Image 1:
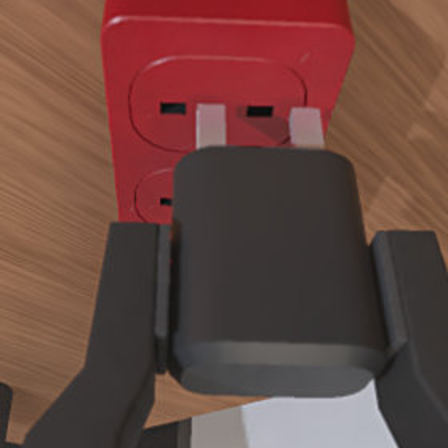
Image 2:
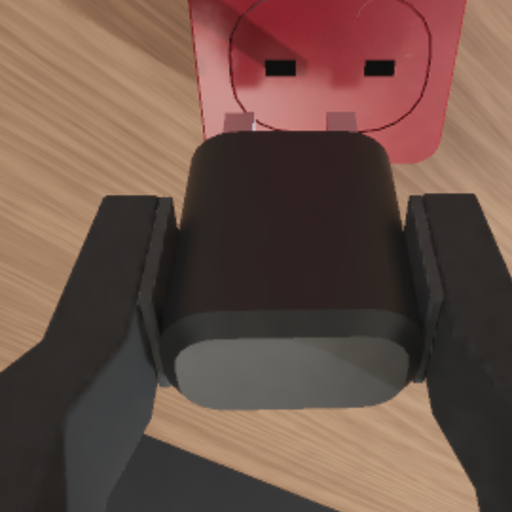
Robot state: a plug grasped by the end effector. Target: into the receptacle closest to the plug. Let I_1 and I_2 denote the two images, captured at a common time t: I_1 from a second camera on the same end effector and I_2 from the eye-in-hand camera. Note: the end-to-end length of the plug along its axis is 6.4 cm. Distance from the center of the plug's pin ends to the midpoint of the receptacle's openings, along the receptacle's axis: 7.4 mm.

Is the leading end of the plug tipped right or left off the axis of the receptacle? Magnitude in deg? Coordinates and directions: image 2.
0 degrees
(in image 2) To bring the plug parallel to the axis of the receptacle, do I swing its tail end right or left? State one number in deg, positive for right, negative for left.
0
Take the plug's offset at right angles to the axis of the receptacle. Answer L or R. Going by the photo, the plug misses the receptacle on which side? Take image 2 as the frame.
L
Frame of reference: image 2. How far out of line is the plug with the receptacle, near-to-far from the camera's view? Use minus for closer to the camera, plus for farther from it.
+7.7 mm
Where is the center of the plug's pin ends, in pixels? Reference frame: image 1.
(257, 110)
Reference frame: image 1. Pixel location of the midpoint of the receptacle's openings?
(216, 110)
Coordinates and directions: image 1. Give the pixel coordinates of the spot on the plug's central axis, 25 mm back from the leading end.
(262, 198)
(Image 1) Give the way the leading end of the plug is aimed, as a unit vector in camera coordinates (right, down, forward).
[0.02, -0.84, 0.55]
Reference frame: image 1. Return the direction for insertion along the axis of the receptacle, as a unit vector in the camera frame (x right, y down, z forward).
[0.02, -0.84, 0.55]
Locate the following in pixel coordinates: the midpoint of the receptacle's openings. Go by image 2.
(330, 68)
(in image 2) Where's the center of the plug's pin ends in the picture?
(290, 118)
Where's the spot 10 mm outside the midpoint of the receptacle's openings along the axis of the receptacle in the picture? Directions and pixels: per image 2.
(332, 93)
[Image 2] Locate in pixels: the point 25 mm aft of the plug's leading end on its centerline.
(291, 194)
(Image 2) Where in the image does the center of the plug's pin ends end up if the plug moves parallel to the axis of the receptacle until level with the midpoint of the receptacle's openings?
(290, 99)
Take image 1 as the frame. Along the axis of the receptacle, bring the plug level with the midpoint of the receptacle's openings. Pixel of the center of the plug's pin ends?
(255, 88)
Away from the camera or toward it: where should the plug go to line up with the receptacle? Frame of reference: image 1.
Away from it
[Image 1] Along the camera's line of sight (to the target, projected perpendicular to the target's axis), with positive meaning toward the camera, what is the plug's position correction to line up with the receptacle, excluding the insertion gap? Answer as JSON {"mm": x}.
{"mm": -7.0}
